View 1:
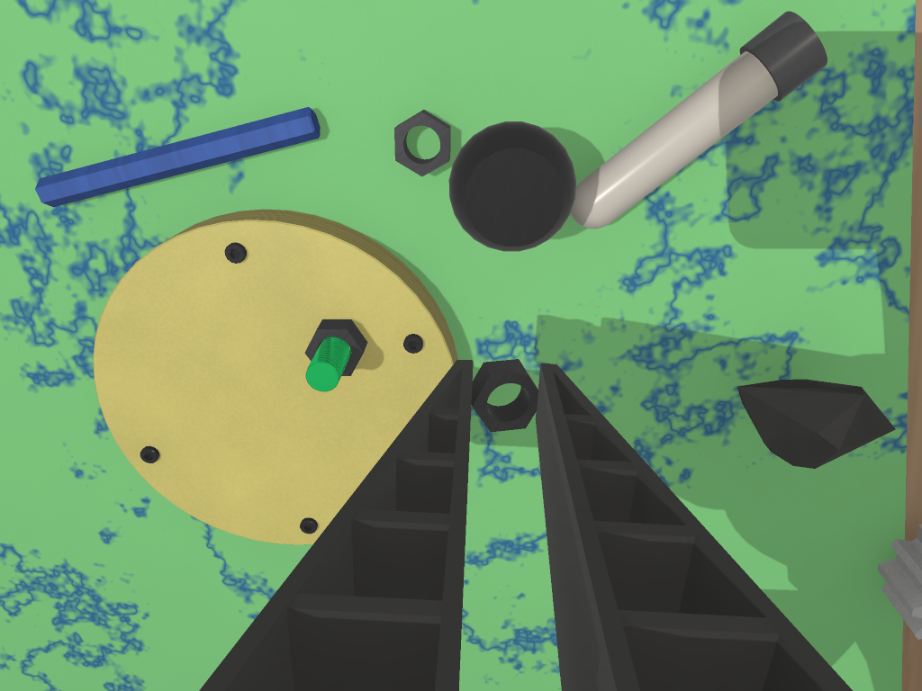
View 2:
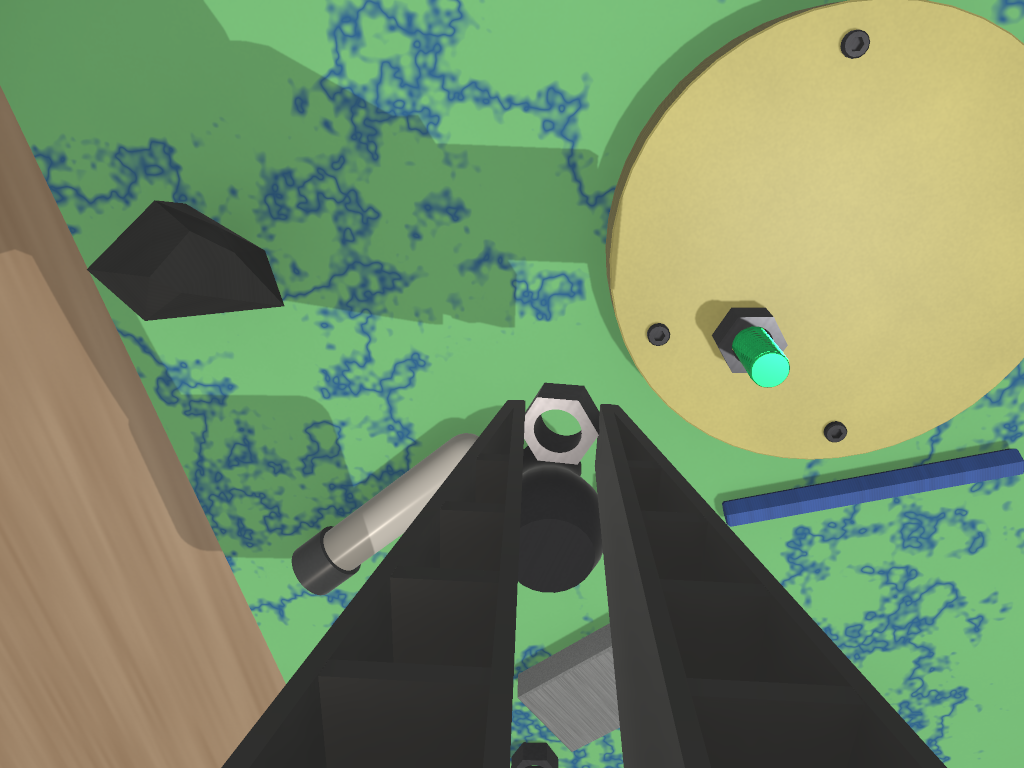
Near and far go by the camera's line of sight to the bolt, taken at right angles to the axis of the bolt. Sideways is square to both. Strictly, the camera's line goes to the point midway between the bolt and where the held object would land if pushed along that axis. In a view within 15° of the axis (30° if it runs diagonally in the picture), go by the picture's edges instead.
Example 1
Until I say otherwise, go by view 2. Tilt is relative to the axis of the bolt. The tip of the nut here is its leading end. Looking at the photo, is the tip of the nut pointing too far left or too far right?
It's pointing too far right.
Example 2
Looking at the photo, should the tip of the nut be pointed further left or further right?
It should be pointed further left.
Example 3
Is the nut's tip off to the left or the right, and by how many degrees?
The right, 11°
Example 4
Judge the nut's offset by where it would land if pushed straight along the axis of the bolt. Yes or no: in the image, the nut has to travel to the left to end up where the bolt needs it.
No
